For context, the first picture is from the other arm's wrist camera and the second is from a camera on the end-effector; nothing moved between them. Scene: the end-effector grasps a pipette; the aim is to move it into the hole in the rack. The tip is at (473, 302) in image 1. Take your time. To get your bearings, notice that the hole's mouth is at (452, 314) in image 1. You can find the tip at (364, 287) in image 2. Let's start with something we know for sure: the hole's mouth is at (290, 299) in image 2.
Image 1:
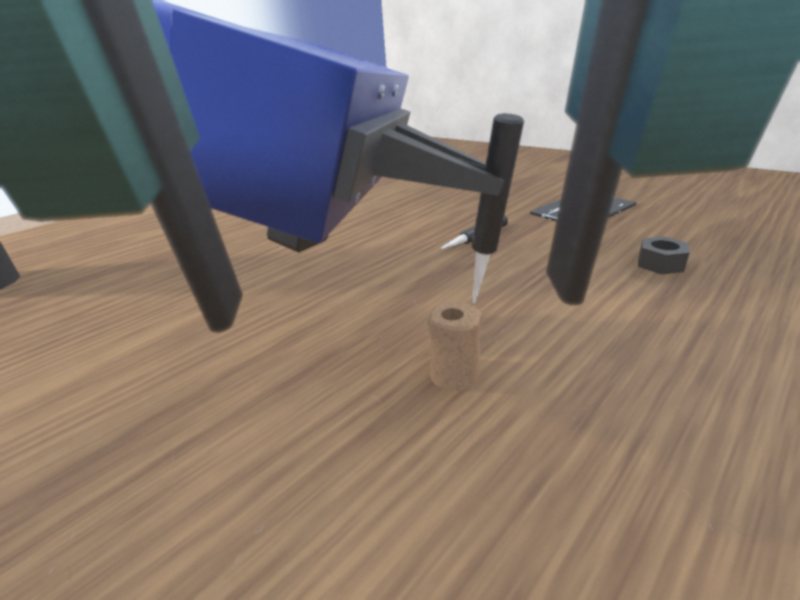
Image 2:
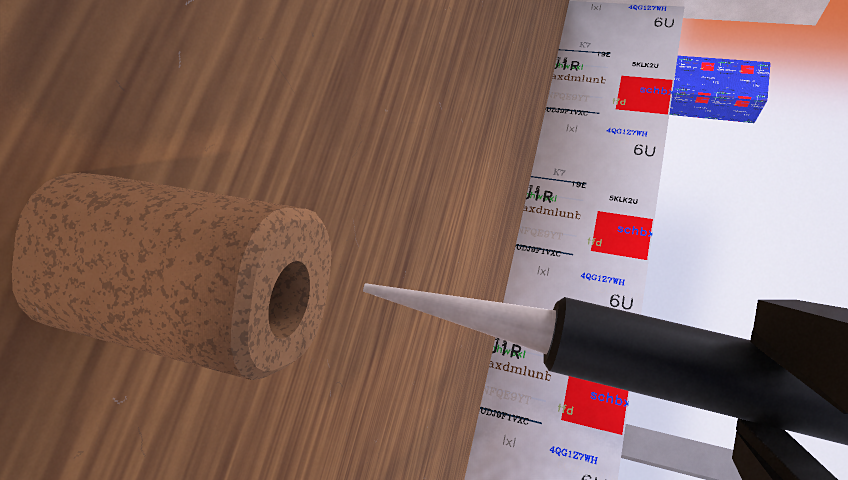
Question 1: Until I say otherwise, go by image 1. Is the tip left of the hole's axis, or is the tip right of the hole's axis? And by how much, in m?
Right, 0.0112 m
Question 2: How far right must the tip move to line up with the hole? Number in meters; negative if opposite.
-0.0112
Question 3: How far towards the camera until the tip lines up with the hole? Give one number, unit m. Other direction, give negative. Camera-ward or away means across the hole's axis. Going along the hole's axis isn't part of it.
-0.0004
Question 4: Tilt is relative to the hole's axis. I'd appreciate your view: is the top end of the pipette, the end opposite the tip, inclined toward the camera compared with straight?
Yes
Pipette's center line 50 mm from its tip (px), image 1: (490, 214)
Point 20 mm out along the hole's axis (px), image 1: (451, 281)
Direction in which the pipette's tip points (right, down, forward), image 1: [-0.05, 0.80, 0.60]
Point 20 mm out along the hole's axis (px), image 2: (410, 326)
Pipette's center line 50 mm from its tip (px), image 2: (663, 359)
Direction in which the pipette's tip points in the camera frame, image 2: [-0.97, -0.22, 0.12]
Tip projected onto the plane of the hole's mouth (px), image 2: (324, 279)
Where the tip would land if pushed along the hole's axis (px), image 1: (473, 314)
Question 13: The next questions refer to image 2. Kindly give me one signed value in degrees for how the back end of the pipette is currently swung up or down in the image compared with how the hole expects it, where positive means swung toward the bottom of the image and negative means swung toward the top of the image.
+2°
